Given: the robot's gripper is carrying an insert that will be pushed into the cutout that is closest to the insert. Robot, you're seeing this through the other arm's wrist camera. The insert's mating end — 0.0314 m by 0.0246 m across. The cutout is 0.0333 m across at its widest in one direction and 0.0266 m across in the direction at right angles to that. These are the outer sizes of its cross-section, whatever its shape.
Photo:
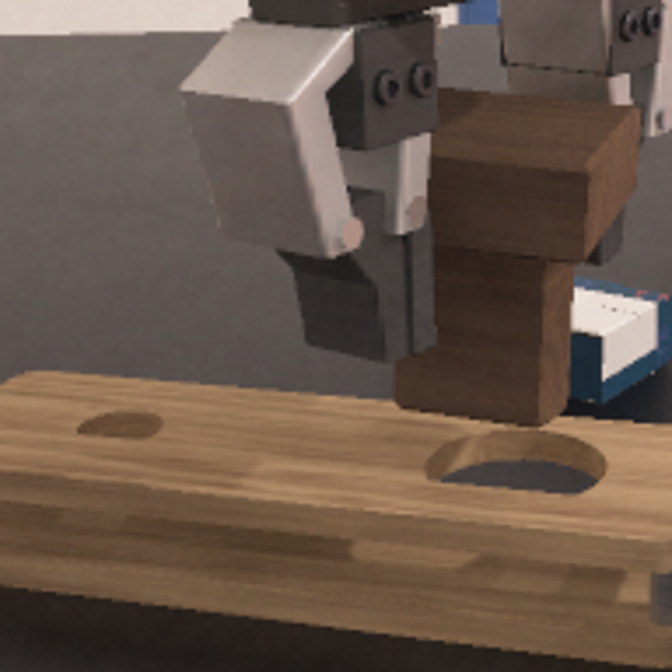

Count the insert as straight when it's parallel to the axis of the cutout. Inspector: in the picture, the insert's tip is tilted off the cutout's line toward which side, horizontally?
Left
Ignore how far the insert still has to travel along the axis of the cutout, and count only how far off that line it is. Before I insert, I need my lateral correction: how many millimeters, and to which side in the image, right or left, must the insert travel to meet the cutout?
6.2 mm, right
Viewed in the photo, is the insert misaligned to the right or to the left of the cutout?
Left
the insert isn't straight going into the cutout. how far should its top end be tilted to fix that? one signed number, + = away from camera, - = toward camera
+2°
